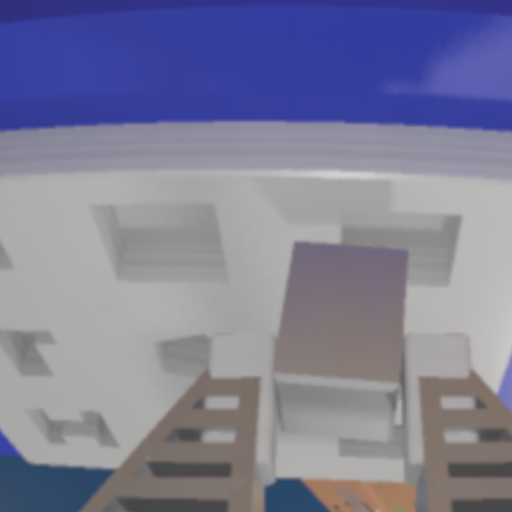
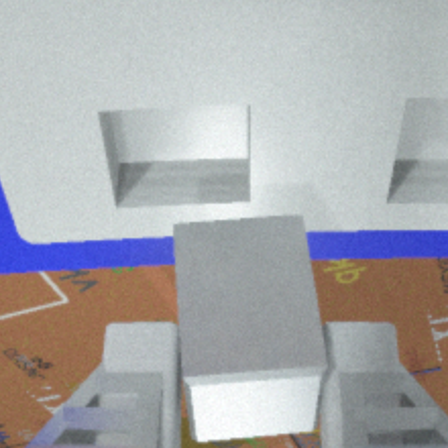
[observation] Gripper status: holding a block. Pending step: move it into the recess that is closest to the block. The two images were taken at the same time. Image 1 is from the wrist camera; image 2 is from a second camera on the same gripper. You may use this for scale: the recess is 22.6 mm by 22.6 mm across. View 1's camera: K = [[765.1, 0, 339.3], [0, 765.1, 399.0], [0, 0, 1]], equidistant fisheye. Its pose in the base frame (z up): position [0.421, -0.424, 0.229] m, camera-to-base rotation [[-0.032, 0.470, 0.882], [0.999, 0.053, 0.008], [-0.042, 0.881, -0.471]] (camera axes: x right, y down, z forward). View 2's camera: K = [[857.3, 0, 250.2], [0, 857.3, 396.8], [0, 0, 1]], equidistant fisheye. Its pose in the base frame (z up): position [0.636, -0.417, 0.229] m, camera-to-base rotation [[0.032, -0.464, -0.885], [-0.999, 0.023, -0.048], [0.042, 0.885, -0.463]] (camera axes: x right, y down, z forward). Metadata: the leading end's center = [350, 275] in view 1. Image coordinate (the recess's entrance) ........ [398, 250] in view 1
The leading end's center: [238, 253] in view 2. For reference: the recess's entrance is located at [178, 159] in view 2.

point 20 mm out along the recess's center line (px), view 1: [398, 336]
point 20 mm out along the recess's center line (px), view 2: [177, 259]
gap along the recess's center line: 13.0 mm
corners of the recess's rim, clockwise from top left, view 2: [97, 111], [249, 104], [250, 202], [116, 208]
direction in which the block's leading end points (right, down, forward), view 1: [0.10, -0.87, 0.47]
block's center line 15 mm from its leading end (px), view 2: [247, 334]
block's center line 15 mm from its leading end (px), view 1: [342, 346]
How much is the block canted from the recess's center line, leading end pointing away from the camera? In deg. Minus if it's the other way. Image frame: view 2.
0
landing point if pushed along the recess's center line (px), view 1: [353, 220]
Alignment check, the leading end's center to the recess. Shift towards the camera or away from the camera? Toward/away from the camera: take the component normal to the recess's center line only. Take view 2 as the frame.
towards
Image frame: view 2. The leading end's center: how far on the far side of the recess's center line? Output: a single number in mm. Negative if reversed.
8.0
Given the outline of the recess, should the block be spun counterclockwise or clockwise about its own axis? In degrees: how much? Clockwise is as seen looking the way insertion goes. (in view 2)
0°
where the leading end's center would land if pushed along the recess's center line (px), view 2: [235, 191]
